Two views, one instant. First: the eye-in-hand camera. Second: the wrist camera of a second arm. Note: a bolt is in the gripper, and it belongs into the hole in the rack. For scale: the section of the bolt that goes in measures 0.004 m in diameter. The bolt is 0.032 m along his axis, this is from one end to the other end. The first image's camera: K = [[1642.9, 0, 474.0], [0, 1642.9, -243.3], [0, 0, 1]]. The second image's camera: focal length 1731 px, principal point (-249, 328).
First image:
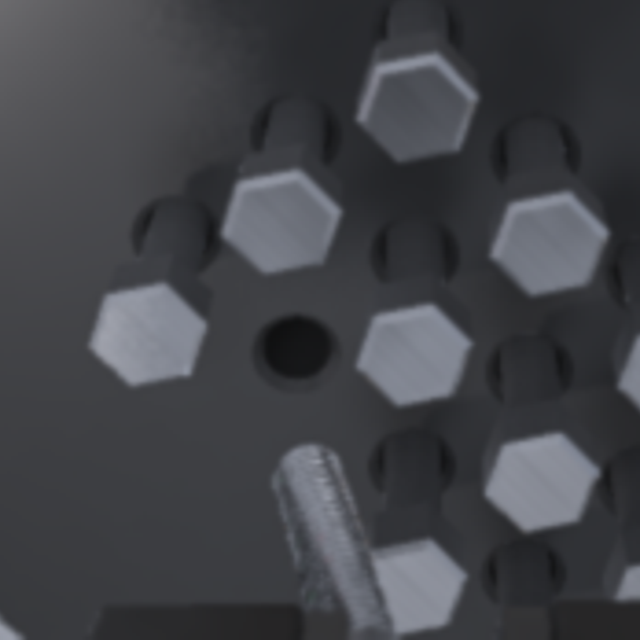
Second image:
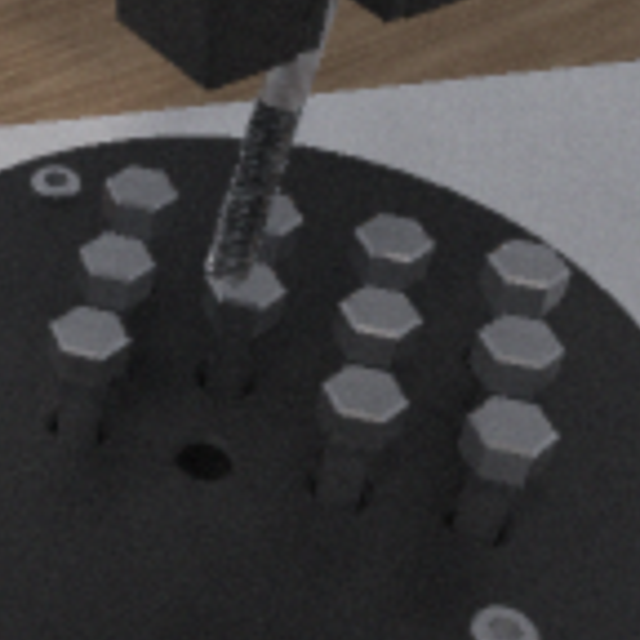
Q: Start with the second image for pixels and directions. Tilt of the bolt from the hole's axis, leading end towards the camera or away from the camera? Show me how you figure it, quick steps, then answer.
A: If it were straight, the bolt would be seen about 50° from end-on
It's seen about 63° from end-on
Its back end leans 63 - 50 = 13° away from the camera, so its leading end points towards the camera
Answer: Towards
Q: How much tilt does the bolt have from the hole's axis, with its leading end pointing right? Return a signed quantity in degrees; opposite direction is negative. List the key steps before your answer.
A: Leading end at (226, 274)
10 mm back along its center line: (258, 172)
If it were straight, that would be at (244, 183)
The difference has a component of 12.1 px right
At about 12.51 px/mm, that's 12.1 / 12.51 = 1.0 mm
Its back end leans asin(1.0 / 10) = 6° that way, so its leading end points left
Answer: -6
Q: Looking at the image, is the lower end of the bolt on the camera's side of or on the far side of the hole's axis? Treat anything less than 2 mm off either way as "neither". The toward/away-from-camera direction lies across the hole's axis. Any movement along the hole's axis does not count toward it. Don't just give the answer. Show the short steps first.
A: The second image: leading end at (226, 274), hole at (205, 457)
The first image: leading end at (307, 475), hole at (296, 353)
Let g be the gap along the axis, d the offset away from the second image's camera, and s the offset to the right in the second image
s ≈ -1.3 mm
In the second image it looks 15.7 mm out along the axis: 0.7 g + 0.72 d = 15.7
In the first image it looks 6.4 mm out along the axis: 0.53 g - 0.67 d + 0.52 s = 6.4
Solving: g = 18.4 mm, d = 4.0 mm
Answer: Far side
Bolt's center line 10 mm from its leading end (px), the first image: (338, 580)
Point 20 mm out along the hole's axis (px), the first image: (270, 552)
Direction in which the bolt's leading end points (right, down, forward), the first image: [-0.26, -0.12, 0.96]
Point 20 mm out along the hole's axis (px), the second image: (238, 293)
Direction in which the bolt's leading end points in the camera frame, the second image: [-0.12, 0.84, 0.53]
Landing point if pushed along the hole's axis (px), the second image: (197, 423)
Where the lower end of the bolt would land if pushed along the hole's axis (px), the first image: (325, 303)
